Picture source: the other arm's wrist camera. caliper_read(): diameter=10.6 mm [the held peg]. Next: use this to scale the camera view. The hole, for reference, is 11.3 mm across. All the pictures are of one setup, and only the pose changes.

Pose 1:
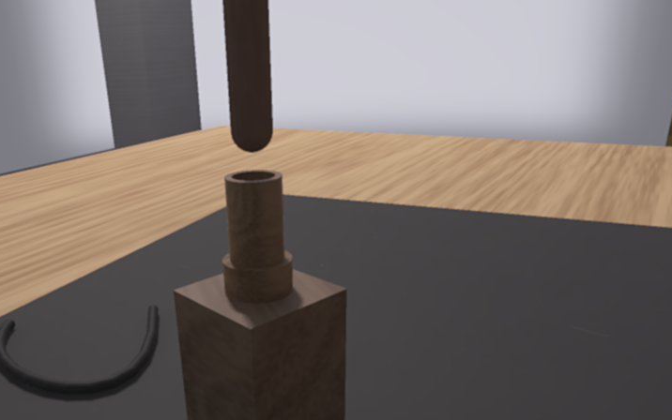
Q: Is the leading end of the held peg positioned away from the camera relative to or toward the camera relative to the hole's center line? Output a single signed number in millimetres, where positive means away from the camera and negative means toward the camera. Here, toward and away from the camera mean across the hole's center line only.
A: 0
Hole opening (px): (253, 175)
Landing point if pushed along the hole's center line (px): (254, 175)

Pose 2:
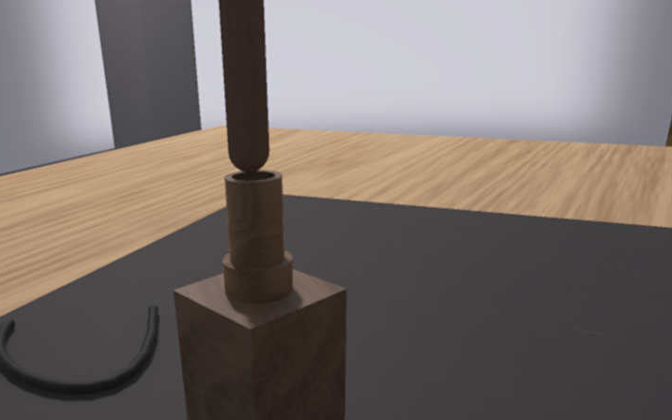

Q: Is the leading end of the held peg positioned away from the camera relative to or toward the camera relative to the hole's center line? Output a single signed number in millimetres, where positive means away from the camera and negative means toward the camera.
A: +2
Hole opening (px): (253, 175)
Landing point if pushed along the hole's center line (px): (250, 174)

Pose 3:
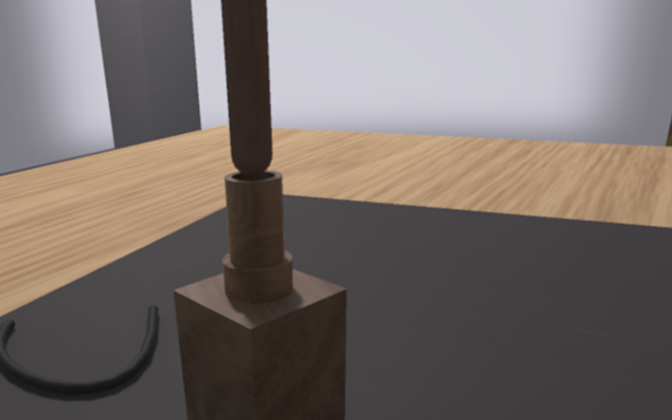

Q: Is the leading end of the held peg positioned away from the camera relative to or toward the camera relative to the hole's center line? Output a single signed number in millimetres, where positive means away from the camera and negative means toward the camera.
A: 0
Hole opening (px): (253, 175)
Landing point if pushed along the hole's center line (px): (252, 175)

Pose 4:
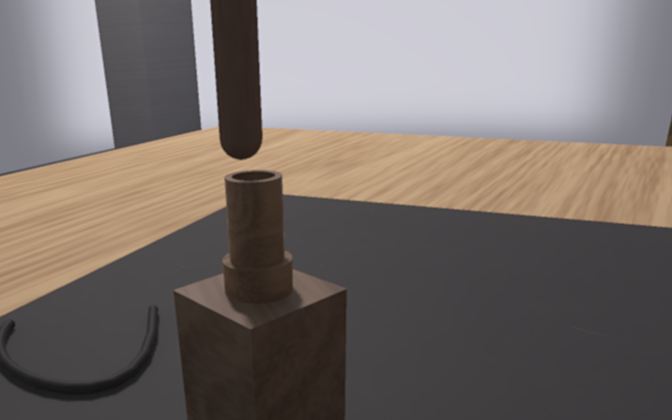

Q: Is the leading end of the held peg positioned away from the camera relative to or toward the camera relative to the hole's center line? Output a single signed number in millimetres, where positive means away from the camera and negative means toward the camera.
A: -3
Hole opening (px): (253, 175)
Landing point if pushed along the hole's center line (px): (243, 178)

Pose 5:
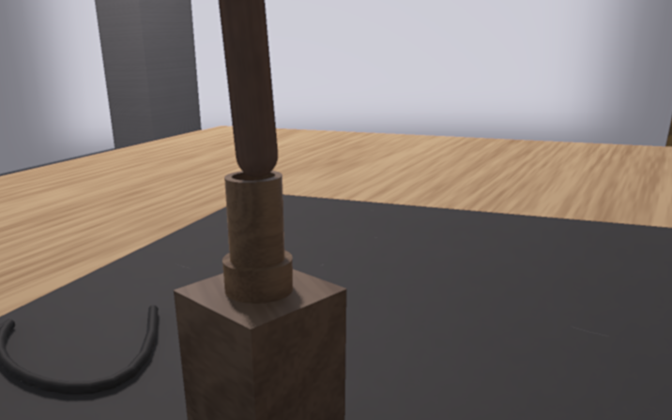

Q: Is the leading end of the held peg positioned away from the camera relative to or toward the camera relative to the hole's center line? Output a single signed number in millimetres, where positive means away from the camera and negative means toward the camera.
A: -3
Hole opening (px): (253, 175)
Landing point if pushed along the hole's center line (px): (259, 178)

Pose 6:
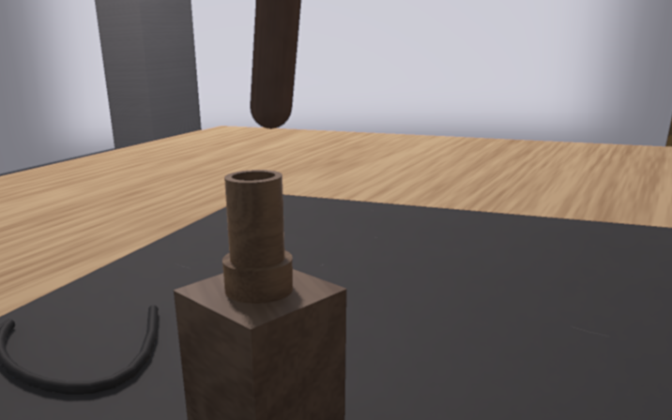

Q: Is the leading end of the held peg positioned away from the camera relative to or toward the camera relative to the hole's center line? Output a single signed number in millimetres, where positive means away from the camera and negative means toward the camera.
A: +2
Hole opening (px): (253, 175)
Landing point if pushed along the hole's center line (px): (271, 173)
